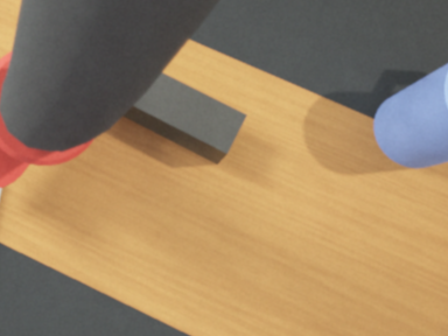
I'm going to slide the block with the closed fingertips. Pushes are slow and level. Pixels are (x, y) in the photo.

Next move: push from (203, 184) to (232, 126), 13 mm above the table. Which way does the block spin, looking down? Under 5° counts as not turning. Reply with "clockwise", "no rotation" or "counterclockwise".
counterclockwise
